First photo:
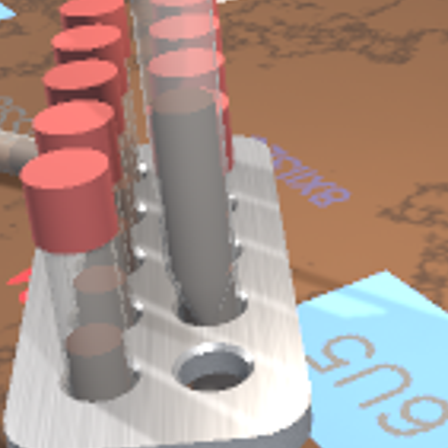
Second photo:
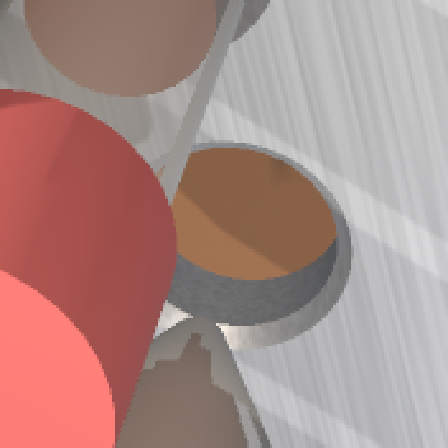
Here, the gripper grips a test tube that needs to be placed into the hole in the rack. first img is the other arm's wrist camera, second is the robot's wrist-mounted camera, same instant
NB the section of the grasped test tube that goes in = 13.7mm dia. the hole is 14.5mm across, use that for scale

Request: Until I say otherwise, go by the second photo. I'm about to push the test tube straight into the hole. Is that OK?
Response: Yes. It's lined up and straight, so push it straight in.
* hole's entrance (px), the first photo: [213, 366]
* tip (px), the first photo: [207, 321]
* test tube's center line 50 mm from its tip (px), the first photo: [180, 84]
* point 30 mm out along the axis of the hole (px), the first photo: [198, 236]
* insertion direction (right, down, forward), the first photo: [0.12, 0.87, 0.49]
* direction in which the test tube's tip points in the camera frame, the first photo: [0.12, 0.87, 0.49]
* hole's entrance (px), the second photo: [230, 247]
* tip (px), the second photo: [197, 339]
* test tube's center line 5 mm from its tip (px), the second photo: [182, 388]
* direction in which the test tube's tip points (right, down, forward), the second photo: [0.01, -0.36, 0.93]
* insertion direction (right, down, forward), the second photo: [0.01, -0.36, 0.93]
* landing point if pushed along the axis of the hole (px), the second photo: [227, 244]
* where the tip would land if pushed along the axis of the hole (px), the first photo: [212, 365]
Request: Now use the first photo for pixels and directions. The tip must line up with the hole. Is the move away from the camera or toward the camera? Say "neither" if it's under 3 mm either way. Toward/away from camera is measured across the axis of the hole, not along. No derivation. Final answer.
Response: neither
